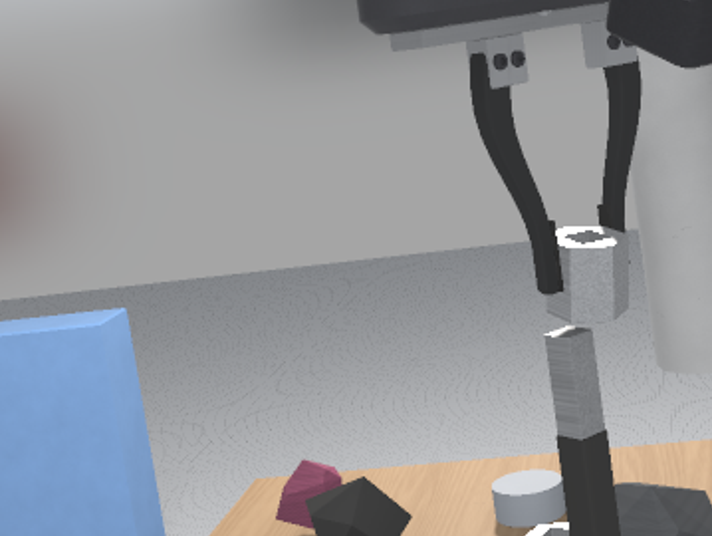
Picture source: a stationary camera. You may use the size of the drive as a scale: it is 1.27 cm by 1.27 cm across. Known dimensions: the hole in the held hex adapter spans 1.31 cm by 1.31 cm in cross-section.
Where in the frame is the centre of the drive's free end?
(568, 332)

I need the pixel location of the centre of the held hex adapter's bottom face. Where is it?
(587, 310)

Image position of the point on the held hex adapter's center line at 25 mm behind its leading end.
(586, 244)

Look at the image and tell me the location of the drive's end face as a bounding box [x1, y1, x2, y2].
[543, 326, 593, 338]

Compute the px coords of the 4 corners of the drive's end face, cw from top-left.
(543, 335), (567, 326), (593, 329), (568, 338)

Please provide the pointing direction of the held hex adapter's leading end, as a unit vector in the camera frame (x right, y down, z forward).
[0.04, 0.97, 0.25]

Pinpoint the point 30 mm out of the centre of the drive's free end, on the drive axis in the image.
(557, 249)

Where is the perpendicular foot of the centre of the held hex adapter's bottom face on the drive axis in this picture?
(566, 316)

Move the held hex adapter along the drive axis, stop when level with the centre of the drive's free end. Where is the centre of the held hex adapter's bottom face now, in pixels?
(589, 326)

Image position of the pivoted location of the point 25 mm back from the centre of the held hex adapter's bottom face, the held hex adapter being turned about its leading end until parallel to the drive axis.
(578, 242)

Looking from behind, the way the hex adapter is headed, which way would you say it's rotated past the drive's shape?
Clockwise.

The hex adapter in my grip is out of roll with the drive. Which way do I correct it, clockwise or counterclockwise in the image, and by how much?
Counterclockwise, by 9.6°.

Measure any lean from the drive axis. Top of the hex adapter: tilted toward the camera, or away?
Toward

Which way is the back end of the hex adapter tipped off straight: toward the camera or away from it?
The back end is tipped toward the camera.

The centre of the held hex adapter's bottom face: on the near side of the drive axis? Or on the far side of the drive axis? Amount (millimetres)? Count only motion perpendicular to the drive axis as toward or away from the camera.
Can't tell exactly from this view: somewhere between 5 mm to the near side and 8 mm to the far side. A closer look or another angle would help.

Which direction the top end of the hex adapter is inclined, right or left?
It is inclined to the right.

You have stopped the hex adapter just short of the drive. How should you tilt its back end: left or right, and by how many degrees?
Left, 6.0°
